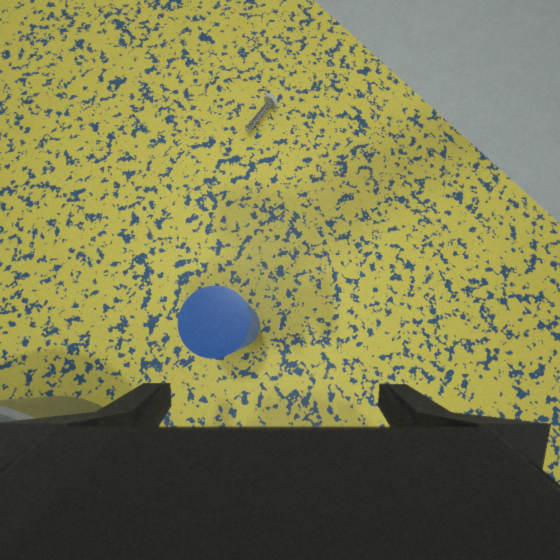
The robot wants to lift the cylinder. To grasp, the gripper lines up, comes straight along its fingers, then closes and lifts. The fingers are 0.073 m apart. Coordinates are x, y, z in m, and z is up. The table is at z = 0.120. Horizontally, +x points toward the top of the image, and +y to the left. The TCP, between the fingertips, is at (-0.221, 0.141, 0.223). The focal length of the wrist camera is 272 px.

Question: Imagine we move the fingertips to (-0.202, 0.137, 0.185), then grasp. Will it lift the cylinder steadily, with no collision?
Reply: No

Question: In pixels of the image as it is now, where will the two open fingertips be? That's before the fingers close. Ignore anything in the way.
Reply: (212, 335) and (356, 336)

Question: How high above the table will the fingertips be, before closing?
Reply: 0.065 m

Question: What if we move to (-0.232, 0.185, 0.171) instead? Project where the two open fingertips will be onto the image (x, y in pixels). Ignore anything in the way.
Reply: (124, 393) and (261, 393)

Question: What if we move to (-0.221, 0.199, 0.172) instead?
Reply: (98, 372) and (235, 373)

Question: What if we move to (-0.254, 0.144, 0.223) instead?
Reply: (154, 499) and (375, 498)

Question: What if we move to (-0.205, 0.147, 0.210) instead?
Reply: (172, 343) and (349, 344)
